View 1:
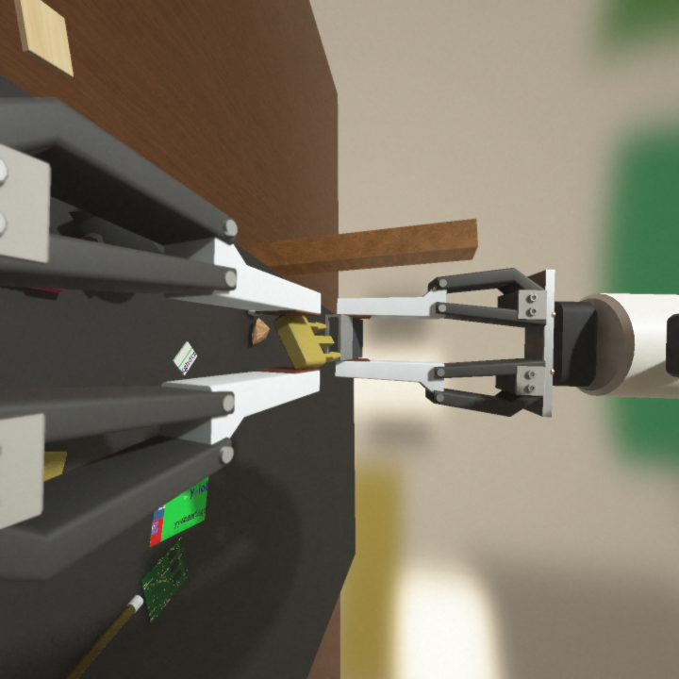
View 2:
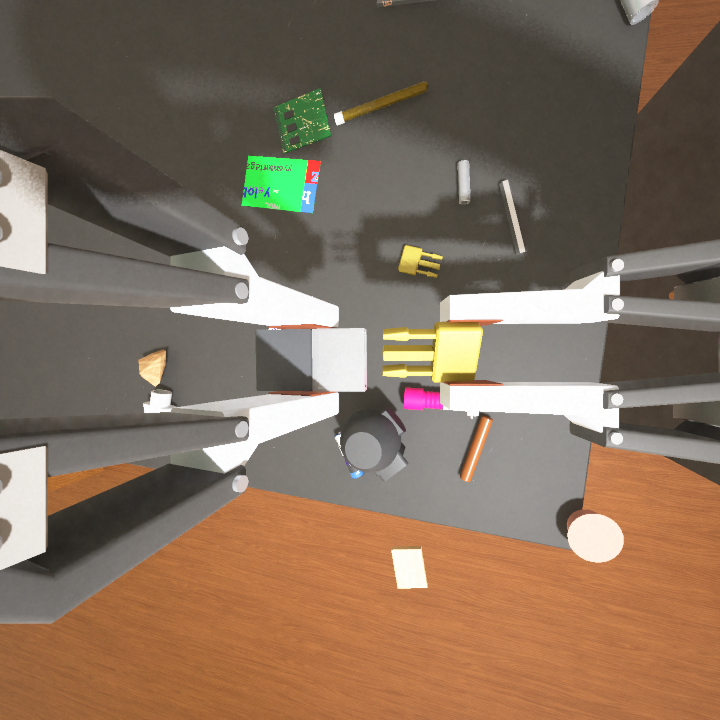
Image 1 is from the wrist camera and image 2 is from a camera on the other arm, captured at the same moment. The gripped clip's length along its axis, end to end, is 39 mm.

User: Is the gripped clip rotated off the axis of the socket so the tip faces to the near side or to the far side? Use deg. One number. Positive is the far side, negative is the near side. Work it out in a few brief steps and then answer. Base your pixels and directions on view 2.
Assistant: If it were straight, the gripped clip would be seen about 86° from end-on
It's seen about 92° from end-on
Its tail end leans 92 - 86 = 6° to the far side, so its tip points to the near side
So: -6
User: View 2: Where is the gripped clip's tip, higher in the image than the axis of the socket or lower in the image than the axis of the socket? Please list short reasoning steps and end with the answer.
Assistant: Tip at (382, 352), socket at (365, 359)
Gap along the axis ≈ 7.5 mm
Pushed straight in, it lands at (365, 353)
Its miss has a component of 6.7 px toward the top of the picture
Scale that way ≈ 2.33 px/mm
Offset = 6.7 / 2.33 = 2.9 mm
So: higher
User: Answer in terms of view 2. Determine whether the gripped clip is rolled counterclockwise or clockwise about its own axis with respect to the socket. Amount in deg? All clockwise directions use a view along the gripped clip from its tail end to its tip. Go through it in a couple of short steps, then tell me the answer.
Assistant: Across its tip, its midline runs from (382, 372) to (383, 331)
Matched to the socket, that would run from (382, 376) to (382, 329)
So it's rolled about 30° counterclockwise
So: 30° counterclockwise
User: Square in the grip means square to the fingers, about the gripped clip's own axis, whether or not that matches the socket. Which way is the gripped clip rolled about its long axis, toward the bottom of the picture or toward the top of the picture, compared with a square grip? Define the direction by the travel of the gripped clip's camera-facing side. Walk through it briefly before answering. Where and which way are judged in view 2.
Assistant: Across its tip, its midline runs from (382, 372) to (383, 331)
Square in the fingers, that would run from (382, 376) to (382, 329)
So it's rolled about 30° toward the bottom of the picture
So: down
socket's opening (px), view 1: (332, 337)
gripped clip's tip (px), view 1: (329, 342)
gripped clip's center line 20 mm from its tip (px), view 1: (311, 342)
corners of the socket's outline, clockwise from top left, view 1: (327, 317), (338, 316), (338, 358), (327, 357)
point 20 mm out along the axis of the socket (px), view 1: (319, 336)
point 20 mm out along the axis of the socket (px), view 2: (412, 359)
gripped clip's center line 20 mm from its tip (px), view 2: (430, 352)
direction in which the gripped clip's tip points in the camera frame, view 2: [-1.00, 0.00, 0.04]
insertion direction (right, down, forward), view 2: [-0.99, 0.00, 0.13]
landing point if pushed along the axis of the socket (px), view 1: (334, 342)
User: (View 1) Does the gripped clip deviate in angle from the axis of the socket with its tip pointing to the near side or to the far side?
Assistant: near side
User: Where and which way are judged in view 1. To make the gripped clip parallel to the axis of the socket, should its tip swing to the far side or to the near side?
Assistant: far side
